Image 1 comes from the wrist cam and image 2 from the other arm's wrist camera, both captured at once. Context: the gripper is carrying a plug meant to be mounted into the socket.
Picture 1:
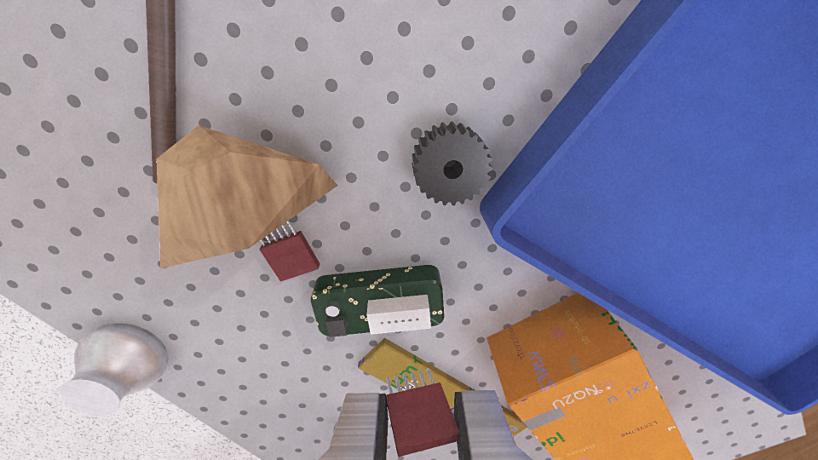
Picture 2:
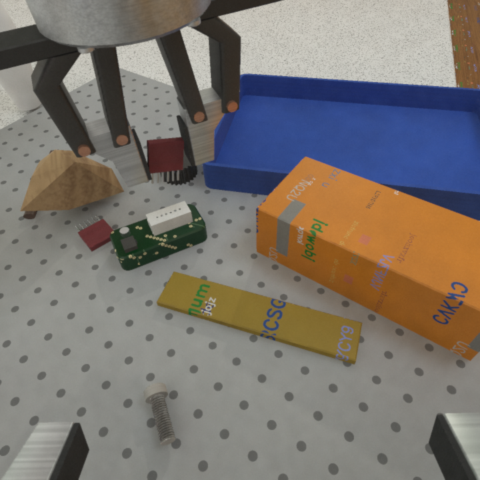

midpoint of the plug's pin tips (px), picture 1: [408, 373]
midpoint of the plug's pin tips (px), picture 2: [165, 181]
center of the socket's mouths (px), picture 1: [399, 321]
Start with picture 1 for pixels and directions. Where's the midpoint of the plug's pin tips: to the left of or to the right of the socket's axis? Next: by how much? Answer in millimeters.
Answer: 2 mm right
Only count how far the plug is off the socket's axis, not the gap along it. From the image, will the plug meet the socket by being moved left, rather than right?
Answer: Yes
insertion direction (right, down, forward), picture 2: [0.04, 0.66, 0.75]
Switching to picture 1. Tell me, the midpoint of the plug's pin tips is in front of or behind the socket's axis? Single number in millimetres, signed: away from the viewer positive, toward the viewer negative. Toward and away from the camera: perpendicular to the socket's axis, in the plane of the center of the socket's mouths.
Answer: 1
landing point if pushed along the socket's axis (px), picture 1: [405, 323]
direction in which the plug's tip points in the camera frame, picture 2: [-0.14, 0.71, 0.69]
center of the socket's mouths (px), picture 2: [168, 213]
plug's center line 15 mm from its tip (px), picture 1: [420, 417]
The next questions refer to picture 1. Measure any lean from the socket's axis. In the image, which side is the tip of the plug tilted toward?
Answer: Left
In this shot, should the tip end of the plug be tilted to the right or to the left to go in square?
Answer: It should be tilted to the right.
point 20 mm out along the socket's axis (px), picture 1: [400, 366]
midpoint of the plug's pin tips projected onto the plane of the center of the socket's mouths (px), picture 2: [172, 213]
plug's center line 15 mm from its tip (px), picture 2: [165, 155]
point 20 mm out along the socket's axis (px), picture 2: [161, 184]
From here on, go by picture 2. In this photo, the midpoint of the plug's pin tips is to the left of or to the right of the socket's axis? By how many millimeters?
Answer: 2 mm right
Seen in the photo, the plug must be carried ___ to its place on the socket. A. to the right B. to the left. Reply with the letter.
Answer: B
